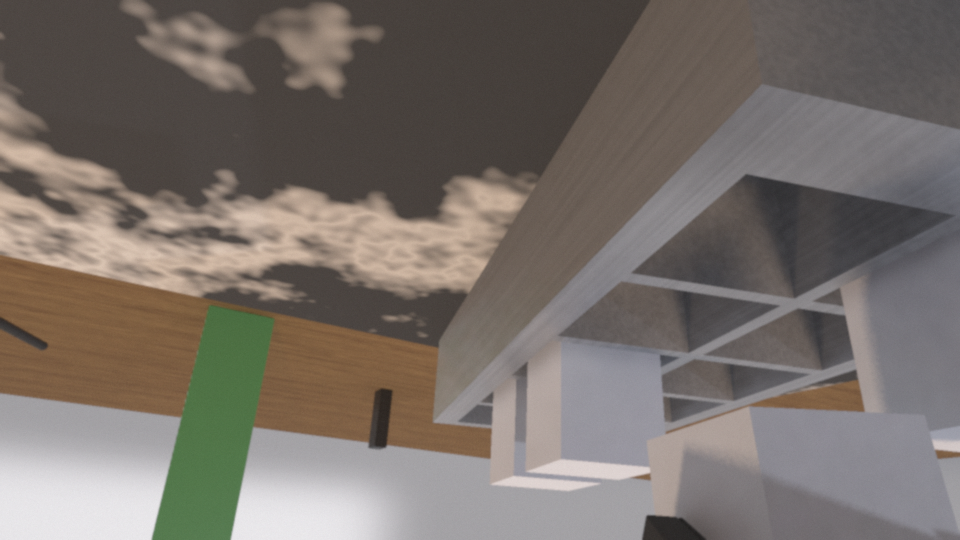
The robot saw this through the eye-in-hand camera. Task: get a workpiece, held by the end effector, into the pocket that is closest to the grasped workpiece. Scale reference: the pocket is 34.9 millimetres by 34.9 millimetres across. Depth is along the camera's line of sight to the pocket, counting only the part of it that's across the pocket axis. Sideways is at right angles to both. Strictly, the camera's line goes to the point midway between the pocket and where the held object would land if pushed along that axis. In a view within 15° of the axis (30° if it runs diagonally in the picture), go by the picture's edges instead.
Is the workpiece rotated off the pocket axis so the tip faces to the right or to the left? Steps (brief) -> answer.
Tip at (772, 429)
10 mm back along its center line: (785, 499)
If it were straight, that would be at (782, 499)
The difference has a component of 3.9 px to the right
At about 7.6 px/mm, that's 3.9 / 7.6 = 0.5 mm
Its rear end leans asin(0.5 / 10) = 3° that way, so its tip points to the left
=> left
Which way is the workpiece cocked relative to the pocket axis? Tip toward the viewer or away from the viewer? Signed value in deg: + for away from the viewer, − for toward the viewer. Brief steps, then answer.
If it were straight, the workpiece would be seen about 79° from end-on
It's seen about 81° from end-on
Its rear end leans 81 - 79 = 2° away from the viewer, so its tip points toward the viewer
=> -2
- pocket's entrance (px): (774, 247)
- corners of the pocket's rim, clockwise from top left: (630, 273), (746, 173), (956, 215), (794, 298)
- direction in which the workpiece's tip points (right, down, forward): [-0.01, -0.91, 0.41]
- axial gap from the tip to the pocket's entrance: 29.4 mm
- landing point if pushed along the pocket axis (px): (747, 254)
